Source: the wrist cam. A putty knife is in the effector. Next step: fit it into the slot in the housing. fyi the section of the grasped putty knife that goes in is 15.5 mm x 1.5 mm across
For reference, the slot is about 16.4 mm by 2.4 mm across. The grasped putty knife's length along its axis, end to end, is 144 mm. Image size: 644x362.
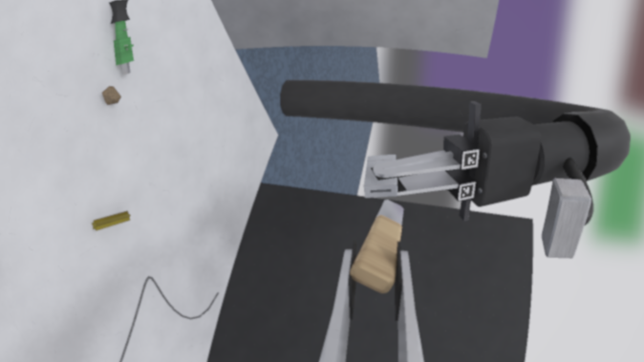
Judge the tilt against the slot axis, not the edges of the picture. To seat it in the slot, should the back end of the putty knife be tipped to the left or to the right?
right
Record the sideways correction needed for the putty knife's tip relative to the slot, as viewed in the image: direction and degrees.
Left, 4°
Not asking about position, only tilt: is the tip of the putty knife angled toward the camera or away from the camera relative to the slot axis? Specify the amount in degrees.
24° away
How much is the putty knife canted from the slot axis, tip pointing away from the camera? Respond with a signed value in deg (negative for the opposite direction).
24
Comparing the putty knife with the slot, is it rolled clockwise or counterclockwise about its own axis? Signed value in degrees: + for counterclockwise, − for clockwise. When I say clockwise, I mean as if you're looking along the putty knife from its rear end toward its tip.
-28
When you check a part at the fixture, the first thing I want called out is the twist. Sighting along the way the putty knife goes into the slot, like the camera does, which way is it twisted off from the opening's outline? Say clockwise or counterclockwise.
clockwise
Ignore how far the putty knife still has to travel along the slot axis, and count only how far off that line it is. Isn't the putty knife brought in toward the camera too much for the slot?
No
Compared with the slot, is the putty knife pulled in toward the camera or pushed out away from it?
Pushed out
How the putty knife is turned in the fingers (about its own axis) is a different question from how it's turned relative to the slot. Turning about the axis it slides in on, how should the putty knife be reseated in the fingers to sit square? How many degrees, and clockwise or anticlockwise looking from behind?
25 degrees anticlockwise
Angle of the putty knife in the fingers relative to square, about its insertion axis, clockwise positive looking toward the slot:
+25°
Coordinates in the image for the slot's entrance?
(380, 190)
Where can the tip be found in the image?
(394, 203)
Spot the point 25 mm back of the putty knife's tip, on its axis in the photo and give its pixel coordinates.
(392, 210)
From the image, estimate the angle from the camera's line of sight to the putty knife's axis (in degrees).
11
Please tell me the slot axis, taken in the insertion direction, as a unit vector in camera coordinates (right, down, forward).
[0.12, -0.53, 0.84]
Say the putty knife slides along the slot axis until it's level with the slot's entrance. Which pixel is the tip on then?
(394, 200)
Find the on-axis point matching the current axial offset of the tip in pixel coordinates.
(380, 193)
